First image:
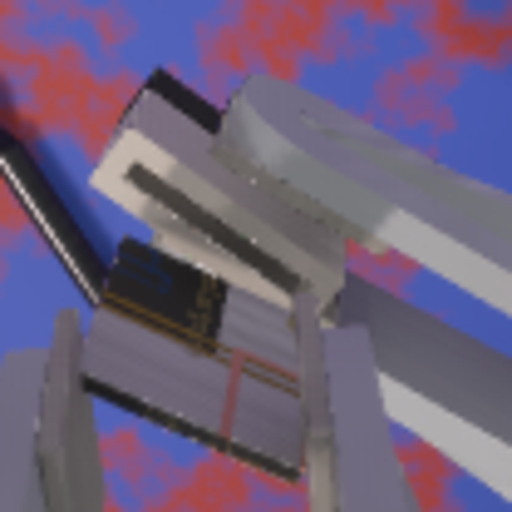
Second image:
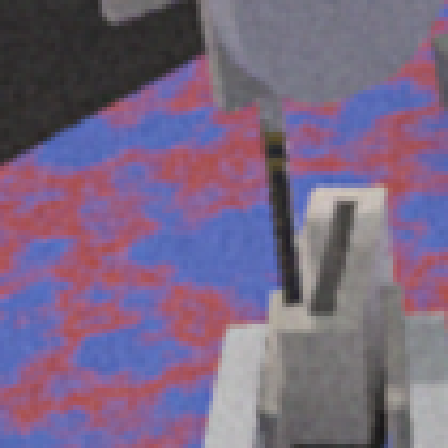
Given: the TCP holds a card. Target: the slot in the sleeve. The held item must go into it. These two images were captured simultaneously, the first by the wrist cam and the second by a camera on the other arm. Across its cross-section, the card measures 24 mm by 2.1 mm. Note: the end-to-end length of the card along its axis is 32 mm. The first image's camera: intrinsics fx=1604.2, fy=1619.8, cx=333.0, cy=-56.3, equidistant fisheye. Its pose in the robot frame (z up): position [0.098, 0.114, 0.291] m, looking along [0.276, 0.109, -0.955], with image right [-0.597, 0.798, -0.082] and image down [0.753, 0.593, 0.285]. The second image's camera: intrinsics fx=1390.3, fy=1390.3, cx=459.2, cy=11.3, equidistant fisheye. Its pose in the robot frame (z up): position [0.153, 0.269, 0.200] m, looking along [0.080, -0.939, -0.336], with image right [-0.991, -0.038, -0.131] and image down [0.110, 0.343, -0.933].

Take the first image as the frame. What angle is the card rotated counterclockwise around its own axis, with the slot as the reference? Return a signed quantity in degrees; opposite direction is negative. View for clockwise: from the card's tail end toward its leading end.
11
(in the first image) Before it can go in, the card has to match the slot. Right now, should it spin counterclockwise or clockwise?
clockwise
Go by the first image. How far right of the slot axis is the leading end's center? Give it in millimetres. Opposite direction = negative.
1.5
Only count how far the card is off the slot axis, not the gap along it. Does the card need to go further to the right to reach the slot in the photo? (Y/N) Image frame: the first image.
N
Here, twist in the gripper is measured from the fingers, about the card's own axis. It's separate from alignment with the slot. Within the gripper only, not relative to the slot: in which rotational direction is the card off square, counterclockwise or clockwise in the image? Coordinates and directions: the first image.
Clockwise
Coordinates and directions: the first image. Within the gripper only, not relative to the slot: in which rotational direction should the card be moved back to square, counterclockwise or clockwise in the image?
Counterclockwise
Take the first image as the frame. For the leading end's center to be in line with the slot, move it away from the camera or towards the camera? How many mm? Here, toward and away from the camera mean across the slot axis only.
towards, 5.1 mm
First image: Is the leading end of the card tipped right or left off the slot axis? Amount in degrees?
left, 1 deg
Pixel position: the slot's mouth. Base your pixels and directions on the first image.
(217, 232)
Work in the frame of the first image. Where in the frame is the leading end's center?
(217, 285)
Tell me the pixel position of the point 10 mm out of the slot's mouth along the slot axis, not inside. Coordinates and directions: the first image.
(207, 268)
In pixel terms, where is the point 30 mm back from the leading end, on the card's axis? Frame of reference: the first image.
(189, 419)
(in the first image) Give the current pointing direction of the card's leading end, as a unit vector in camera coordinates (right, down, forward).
[0.02, -0.23, 0.97]
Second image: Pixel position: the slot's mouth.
(334, 252)
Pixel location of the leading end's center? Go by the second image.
(288, 245)
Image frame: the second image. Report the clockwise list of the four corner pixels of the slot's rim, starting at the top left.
(336, 199), (357, 199), (332, 314), (307, 314)
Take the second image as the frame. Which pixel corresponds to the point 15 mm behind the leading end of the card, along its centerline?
(273, 114)
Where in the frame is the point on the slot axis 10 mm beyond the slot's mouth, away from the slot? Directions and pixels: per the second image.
(325, 168)
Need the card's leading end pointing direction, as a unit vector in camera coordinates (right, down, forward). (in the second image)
[0.05, 0.93, 0.35]
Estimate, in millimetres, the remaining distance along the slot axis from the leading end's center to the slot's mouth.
2.8 mm
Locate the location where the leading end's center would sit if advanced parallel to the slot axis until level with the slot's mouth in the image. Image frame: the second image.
(291, 269)
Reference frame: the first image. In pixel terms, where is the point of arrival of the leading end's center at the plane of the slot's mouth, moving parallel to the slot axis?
(220, 274)
